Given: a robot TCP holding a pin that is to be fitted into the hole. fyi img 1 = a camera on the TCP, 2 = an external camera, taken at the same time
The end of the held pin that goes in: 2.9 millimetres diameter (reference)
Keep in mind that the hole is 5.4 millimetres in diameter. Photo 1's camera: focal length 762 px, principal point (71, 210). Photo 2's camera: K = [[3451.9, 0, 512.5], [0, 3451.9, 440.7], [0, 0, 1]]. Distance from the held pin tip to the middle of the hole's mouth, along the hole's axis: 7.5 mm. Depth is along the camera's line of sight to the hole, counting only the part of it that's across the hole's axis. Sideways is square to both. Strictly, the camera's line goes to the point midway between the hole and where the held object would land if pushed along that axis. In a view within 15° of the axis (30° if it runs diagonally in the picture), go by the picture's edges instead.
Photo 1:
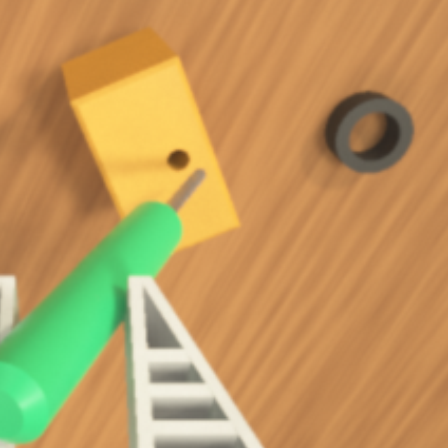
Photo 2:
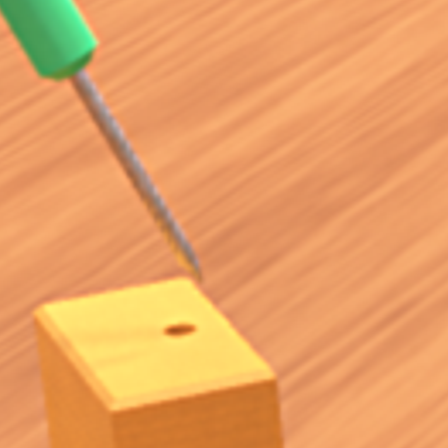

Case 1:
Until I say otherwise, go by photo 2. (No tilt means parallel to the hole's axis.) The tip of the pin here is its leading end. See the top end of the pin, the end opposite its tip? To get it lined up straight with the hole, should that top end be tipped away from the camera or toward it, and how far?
Toward the camera, 7.7 degrees.
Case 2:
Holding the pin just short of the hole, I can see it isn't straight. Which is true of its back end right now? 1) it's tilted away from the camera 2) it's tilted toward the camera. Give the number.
1
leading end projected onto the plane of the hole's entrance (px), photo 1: (196, 158)
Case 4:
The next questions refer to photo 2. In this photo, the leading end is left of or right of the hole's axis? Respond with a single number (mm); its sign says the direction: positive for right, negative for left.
+4.2
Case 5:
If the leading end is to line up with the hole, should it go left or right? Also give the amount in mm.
4.2 mm left
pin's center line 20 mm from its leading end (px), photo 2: (135, 172)
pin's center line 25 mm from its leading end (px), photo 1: (175, 203)
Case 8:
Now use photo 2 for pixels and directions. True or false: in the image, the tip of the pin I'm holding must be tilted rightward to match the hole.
False
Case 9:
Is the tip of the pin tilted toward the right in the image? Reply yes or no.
yes
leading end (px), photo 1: (203, 169)
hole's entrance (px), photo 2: (179, 330)
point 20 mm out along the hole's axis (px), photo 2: (166, 208)
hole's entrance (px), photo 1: (178, 160)
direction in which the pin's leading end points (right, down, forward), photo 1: [0.37, -0.31, 0.88]
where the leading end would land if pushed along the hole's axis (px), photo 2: (207, 328)
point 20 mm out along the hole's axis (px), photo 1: (197, 191)
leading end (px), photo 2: (202, 282)
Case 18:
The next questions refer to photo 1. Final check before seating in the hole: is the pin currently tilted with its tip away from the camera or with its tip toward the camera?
It is tilted with its tip 17.5° away from the camera.
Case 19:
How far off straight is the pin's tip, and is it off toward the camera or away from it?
17.5°, away from the camera
